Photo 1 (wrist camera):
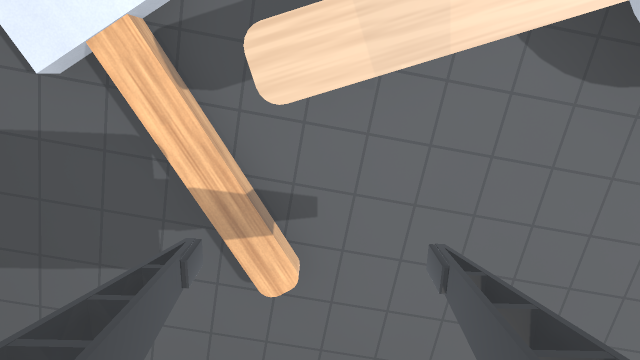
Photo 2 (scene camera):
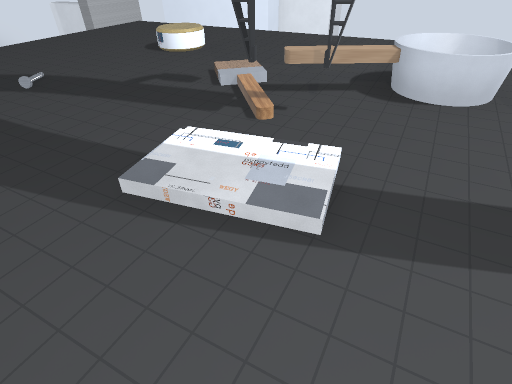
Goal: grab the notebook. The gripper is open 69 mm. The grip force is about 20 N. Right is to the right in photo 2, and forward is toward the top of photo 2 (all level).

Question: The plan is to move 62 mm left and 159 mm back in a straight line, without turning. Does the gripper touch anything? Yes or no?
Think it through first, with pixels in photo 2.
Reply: Path of the gripper's tip: (288, 64) to (203, 138)
Height above the table: 45 mm to 45 mm
Nothing is in the way.
Answer: No
